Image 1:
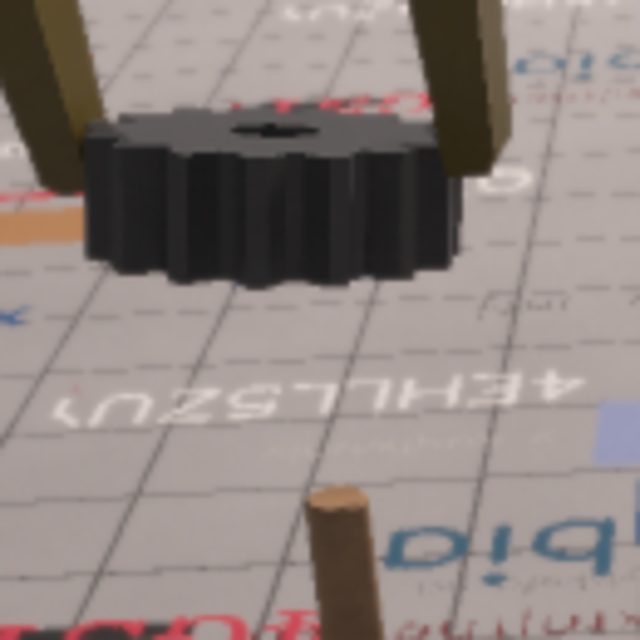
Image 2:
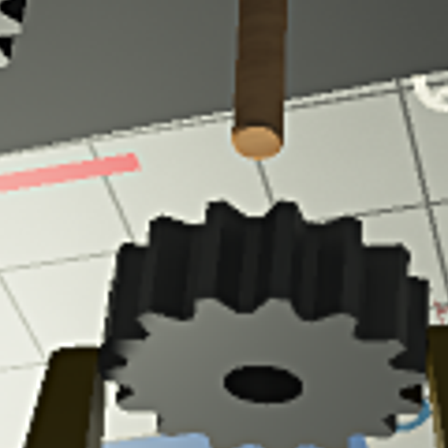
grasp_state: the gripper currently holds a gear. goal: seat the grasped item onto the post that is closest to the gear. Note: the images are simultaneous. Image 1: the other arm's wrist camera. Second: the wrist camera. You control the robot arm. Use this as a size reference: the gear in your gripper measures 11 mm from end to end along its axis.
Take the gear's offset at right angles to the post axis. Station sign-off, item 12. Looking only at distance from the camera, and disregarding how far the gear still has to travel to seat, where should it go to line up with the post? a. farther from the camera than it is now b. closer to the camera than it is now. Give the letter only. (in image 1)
a
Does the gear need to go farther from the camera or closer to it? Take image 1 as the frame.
Farther from the camera, by 0.9 mm.
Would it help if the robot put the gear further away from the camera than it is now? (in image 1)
Yes
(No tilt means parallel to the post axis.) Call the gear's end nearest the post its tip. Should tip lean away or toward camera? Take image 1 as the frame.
away
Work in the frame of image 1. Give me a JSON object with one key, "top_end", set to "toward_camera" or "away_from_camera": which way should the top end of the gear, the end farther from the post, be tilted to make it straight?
{"top_end": "toward_camera"}
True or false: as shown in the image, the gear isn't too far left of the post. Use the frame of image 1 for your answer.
False
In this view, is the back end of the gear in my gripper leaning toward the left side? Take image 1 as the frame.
No
